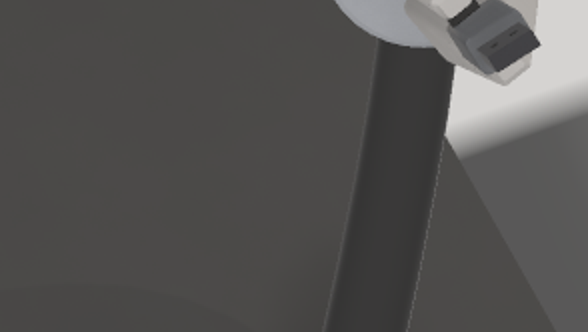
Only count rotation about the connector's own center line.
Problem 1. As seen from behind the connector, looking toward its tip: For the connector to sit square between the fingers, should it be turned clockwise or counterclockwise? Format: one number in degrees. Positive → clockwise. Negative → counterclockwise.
8
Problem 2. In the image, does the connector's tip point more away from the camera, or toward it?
Toward
